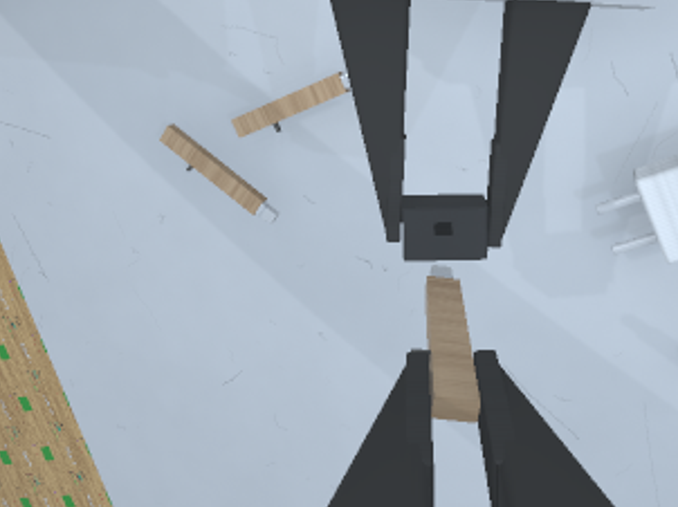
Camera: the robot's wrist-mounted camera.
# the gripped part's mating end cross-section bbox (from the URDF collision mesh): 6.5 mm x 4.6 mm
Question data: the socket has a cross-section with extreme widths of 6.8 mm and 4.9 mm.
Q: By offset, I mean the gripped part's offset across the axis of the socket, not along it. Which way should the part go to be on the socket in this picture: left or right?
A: right
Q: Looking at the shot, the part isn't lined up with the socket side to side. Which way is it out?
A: Left
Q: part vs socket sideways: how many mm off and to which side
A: 2.6 mm, left
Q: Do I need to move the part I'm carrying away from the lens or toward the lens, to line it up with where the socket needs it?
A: I need to move it toward the lens.
